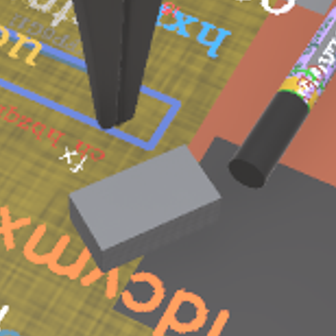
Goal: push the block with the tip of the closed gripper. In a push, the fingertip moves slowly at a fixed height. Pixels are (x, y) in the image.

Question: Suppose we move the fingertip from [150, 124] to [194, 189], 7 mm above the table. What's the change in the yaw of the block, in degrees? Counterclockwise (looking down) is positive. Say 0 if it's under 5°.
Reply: -29
